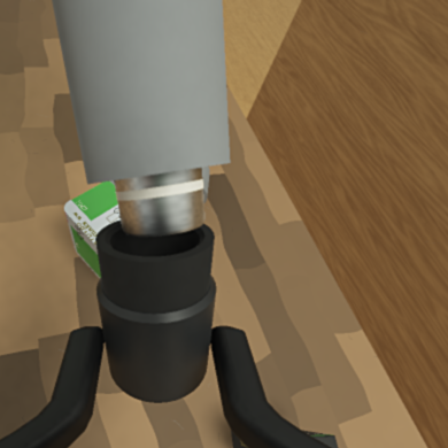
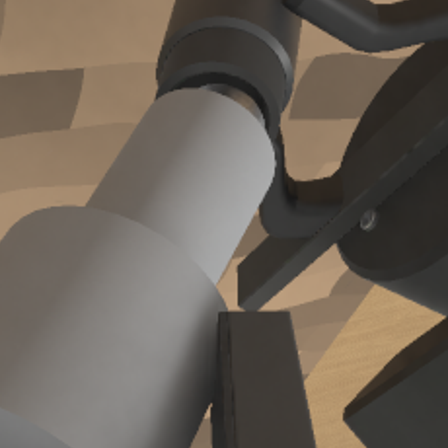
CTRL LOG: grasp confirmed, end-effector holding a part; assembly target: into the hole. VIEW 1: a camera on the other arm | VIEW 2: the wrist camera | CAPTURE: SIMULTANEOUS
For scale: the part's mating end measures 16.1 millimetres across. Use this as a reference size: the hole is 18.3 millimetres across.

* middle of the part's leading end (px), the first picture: (163, 227)
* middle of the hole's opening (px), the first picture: (154, 233)
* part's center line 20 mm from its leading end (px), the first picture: (149, 110)
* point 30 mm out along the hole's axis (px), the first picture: (149, 39)
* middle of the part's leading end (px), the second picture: (225, 120)
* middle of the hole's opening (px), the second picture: (215, 118)
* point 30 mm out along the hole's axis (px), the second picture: (192, 228)
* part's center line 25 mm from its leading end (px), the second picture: (174, 205)
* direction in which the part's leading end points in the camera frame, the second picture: [0.38, -0.72, 0.57]
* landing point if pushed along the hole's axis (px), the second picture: (226, 114)
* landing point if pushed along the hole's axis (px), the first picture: (163, 235)
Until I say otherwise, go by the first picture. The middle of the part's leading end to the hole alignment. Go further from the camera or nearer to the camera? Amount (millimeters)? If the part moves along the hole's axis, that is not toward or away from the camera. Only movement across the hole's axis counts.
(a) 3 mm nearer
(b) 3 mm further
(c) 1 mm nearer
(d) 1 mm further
d
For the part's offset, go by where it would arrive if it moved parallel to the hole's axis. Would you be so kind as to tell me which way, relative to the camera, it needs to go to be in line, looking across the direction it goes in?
Away from the camera
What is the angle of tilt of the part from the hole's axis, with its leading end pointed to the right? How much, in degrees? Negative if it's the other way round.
6.3
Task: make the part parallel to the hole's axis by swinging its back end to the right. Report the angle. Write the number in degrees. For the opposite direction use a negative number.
6.3
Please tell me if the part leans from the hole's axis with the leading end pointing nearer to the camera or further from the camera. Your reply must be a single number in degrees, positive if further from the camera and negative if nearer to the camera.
-10.9
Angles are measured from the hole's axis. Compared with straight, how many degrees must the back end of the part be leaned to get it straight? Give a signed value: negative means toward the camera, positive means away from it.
-10.9°
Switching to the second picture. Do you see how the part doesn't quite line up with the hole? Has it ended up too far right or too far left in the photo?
It's ended up too far right.
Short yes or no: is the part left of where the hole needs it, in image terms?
No
